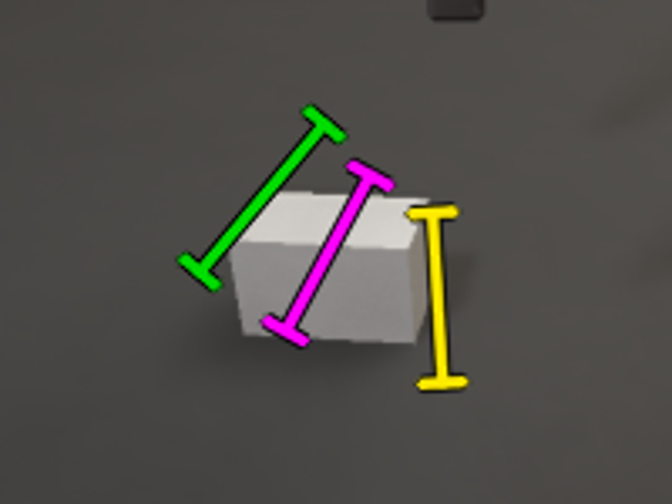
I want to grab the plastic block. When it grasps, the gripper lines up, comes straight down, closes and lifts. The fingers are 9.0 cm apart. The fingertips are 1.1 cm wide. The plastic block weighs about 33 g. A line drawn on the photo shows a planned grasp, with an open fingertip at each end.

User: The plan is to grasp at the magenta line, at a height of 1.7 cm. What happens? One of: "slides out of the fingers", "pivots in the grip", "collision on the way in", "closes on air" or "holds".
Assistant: holds
